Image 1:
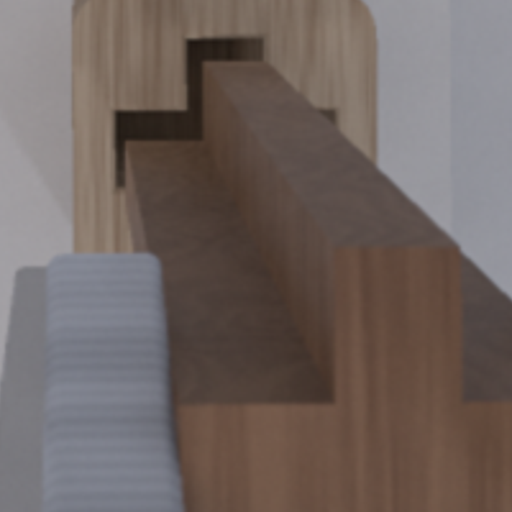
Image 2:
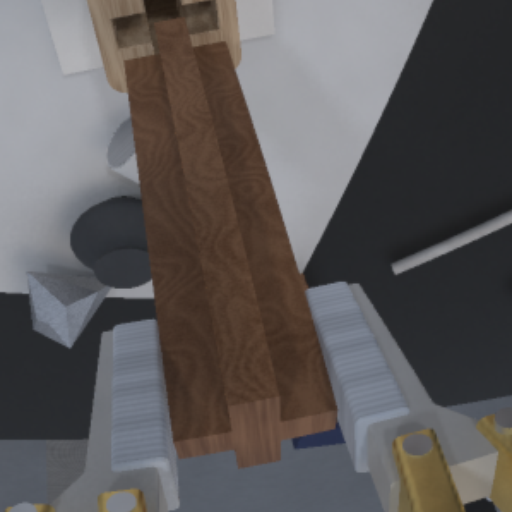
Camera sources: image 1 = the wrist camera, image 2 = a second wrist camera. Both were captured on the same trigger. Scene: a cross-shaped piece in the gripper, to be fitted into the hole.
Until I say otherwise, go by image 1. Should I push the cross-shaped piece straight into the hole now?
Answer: Yes. It's lined up and straight, so slide it straight in.
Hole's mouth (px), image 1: (225, 149)
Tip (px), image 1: (236, 172)
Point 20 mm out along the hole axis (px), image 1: (239, 173)
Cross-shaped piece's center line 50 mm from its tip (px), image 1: (282, 255)
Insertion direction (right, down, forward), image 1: [-0.01, 0.01, 1.00]
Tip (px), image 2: (176, 62)
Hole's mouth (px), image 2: (166, 25)
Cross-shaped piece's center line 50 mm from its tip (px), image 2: (204, 185)
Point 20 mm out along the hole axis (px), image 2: (175, 62)
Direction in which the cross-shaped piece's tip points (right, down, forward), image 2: [-0.09, -0.67, 0.74]
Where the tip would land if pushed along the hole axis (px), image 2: (168, 25)
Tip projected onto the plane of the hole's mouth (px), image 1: (222, 148)
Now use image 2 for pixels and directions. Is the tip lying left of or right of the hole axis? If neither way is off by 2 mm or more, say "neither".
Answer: neither
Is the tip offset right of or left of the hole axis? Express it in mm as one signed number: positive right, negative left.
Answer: 0.4
